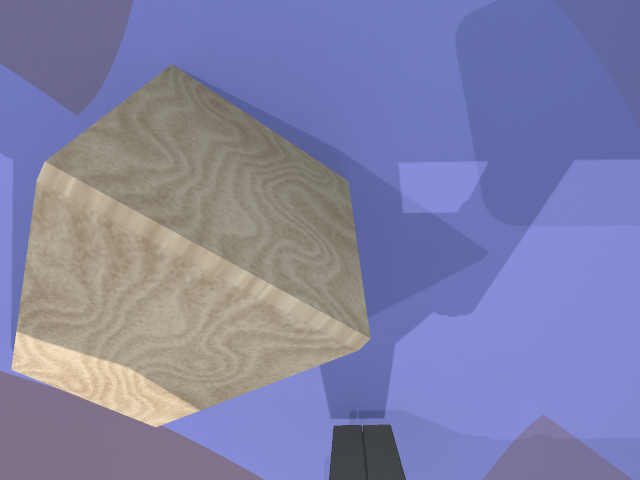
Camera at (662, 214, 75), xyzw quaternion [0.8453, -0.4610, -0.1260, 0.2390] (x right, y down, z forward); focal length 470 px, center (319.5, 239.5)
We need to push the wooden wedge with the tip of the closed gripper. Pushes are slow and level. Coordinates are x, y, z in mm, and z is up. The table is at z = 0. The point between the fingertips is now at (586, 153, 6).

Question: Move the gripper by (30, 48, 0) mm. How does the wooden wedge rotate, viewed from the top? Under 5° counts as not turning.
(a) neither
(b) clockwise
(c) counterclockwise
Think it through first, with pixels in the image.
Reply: The push goes from (361, 443) to (239, 263).
In the image, it goes mostly up.
The center of mass is at (170, 285). Projected to the push's height, it's at (181, 260).
The push's line passes right of the center of mass.
Pushing up, right of the center of mass, turns it counterclockwise.
Answer: c
